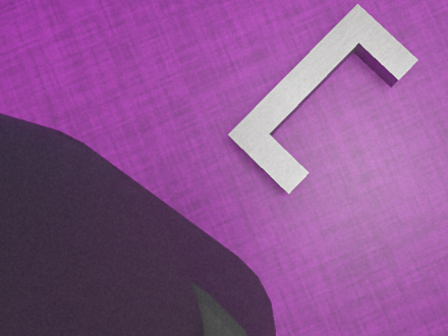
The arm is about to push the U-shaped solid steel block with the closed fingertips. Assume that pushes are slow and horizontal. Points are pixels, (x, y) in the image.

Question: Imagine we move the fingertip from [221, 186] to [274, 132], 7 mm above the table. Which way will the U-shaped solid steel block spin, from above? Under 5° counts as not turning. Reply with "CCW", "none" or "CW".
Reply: none
